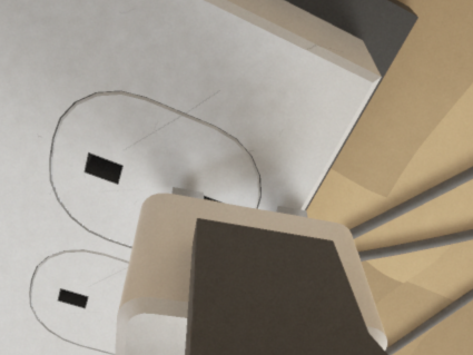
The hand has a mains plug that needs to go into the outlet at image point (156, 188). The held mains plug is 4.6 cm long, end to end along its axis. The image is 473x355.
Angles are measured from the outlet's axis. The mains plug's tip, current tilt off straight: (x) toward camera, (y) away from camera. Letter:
y

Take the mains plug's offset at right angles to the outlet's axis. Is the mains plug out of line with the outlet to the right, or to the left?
right

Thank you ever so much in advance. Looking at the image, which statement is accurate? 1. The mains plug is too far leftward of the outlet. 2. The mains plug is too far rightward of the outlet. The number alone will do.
2

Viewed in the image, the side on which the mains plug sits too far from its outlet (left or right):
Right

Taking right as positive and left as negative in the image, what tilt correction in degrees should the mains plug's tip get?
3°

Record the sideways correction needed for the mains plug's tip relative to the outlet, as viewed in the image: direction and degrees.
Right, 3°

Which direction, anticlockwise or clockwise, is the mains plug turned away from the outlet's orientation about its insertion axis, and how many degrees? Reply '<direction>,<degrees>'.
anticlockwise,10

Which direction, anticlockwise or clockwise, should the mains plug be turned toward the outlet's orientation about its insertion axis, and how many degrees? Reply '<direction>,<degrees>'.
clockwise,10
